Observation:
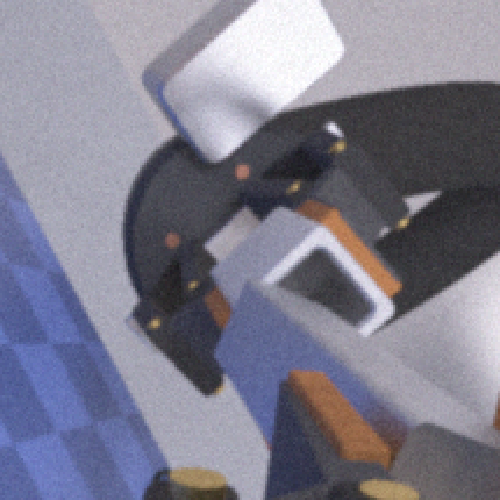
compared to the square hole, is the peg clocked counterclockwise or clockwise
counterclockwise
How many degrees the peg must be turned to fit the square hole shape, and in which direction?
24° clockwise
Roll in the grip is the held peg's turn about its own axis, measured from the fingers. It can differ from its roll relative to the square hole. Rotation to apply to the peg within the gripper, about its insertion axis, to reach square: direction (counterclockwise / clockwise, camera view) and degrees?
counterclockwise, 18°
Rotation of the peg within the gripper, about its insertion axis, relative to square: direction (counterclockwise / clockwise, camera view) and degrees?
clockwise, 18°
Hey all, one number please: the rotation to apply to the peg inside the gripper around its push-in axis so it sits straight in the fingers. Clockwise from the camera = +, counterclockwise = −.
-18°
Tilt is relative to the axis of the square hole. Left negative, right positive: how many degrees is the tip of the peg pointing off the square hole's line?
-2°
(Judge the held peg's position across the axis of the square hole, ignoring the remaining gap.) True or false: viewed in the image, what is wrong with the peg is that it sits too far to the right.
False
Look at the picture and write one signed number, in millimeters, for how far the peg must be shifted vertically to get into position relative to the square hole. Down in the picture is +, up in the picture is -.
-4 mm
